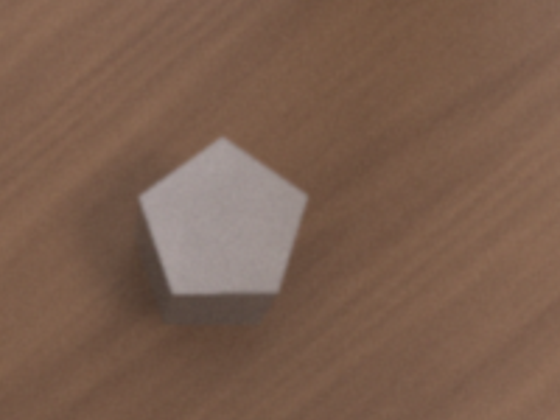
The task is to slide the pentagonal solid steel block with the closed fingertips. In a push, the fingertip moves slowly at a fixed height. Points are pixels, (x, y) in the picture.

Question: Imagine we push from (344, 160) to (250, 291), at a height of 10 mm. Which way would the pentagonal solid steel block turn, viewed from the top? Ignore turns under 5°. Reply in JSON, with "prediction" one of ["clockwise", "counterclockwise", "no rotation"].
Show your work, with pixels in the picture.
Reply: In the picture, it goes mostly down.
The center of mass is at (217, 242). Projected to the push's height, it's at (214, 250).
The push's line passes right of the center of mass.
Pushing down, right of the center of mass, turns it clockwise.
Answer: {"prediction": "clockwise"}
